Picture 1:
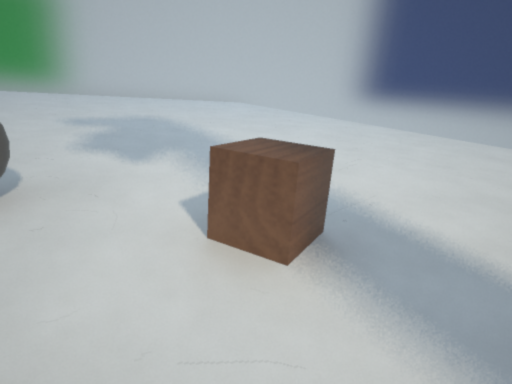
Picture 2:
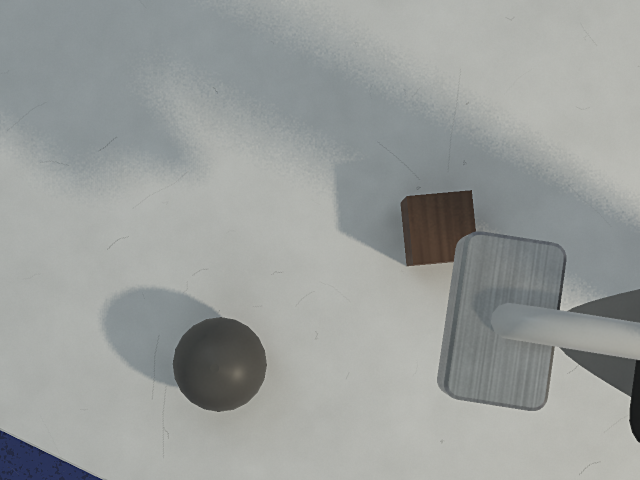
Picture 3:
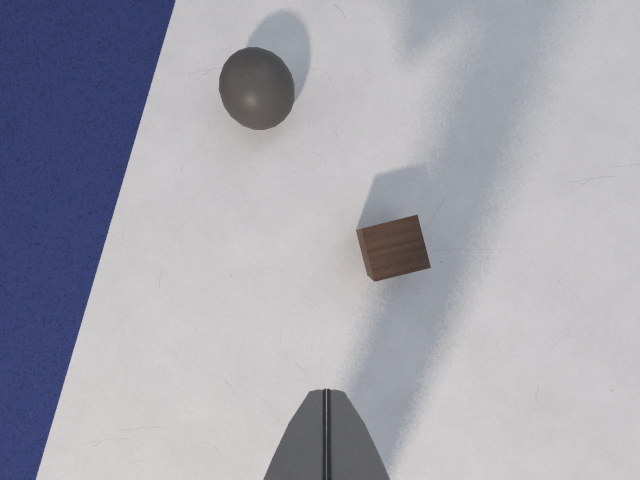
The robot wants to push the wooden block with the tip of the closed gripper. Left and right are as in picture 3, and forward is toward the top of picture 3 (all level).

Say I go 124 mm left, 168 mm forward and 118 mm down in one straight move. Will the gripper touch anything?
No.
